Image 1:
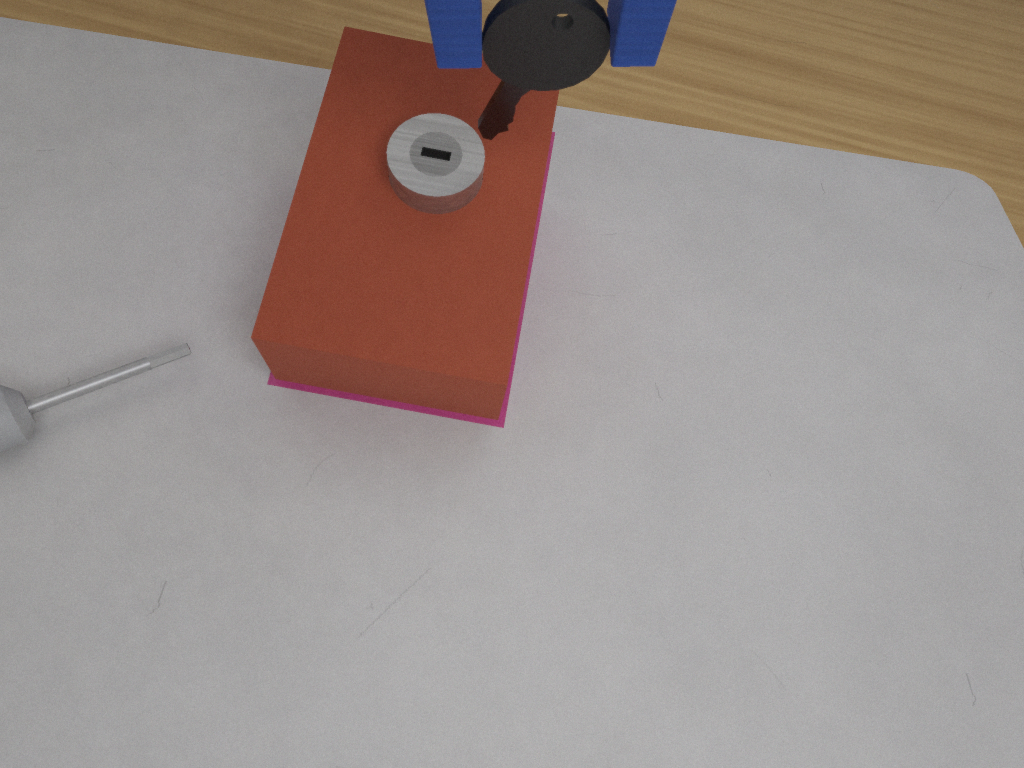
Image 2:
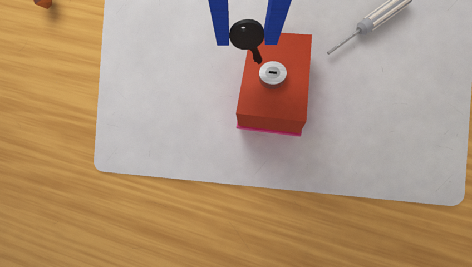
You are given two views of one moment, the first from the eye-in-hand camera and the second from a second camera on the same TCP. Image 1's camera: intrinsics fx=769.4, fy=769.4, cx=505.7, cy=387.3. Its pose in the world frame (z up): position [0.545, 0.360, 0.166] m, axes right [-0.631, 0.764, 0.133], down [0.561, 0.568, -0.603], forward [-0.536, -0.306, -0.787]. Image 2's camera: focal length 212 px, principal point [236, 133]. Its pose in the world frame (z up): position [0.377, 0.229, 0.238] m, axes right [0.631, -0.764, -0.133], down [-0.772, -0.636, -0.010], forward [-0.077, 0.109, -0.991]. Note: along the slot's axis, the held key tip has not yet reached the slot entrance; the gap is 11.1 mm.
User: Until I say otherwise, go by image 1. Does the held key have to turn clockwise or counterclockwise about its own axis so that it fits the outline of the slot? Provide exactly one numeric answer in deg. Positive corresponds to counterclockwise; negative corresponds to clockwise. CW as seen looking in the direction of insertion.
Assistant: -10

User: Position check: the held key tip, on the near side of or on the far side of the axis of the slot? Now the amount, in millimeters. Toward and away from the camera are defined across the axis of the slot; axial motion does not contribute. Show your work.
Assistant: Image 1: tip at [487, 135], slot at [436, 154]
Image 2: tip at [259, 63], slot at [272, 72]
Let g be the gap along the axis, d the offset away from image 1's camera, and s the offset to the right in image 1
s ≈ 11.7 mm
In image 1 it looks 4.4 mm out along the axis: 0.58 g + 0.81 d - 0.04 s = 4.4
In image 2 it looks 6.6 mm out along the axis: 0.58 g - 0.81 d - 0.12 s = 6.6
Solving: g = 11.1 mm, d = -1.9 mm
Answer: Near side, 1.9 mm

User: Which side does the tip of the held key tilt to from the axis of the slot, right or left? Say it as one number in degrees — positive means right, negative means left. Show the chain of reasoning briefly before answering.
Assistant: Tip at [487, 135]
30 mm back along its center line: [542, 46]
If it were straight, that would be at [496, 36]
The difference has a component of 46.7 px right
At about 5.2 px/mm, that's 46.7 / 5.2 = 9.0 mm
Its rear end leans asin(9.0 / 30) = 17° that way, so its tip points left
Answer: -17
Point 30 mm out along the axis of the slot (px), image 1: [435, 64]
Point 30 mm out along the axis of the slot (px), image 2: [276, 48]
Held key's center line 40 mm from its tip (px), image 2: [242, 26]
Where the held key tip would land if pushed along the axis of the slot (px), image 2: [259, 71]
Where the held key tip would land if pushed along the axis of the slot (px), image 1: [484, 164]

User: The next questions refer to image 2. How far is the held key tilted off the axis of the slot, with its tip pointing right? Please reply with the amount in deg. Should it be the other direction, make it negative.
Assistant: 17

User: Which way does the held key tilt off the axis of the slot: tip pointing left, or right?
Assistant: Right
